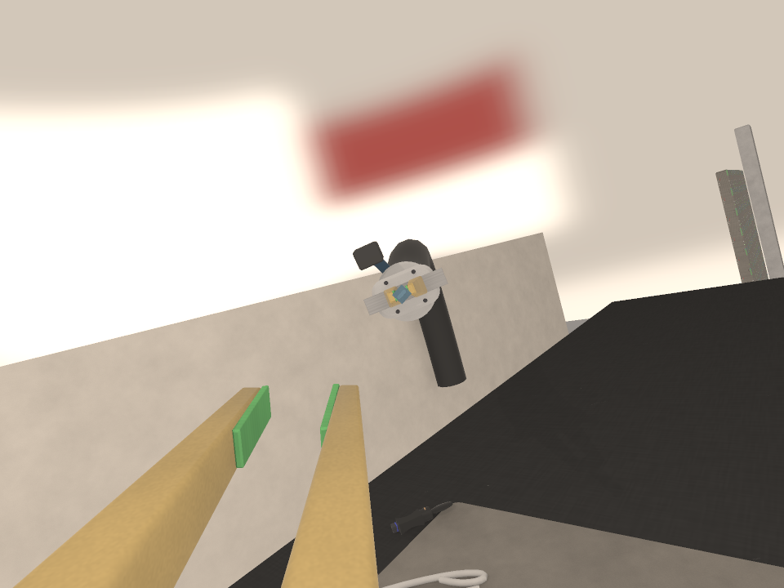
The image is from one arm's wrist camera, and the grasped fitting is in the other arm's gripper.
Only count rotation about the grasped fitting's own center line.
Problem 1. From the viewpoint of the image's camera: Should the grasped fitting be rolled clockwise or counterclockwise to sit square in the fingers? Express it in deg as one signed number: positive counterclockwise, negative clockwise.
-26
